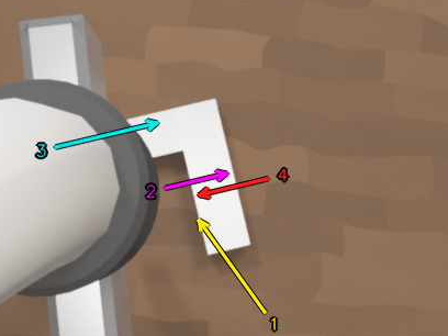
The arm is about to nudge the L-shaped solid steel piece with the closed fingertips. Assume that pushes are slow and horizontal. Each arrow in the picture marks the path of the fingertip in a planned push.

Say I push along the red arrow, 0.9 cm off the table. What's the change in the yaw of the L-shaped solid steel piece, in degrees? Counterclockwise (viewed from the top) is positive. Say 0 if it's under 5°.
-27

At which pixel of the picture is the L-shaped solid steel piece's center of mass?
(195, 166)

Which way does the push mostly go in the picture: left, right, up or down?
left

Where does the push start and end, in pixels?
From (267, 178) to (199, 195)
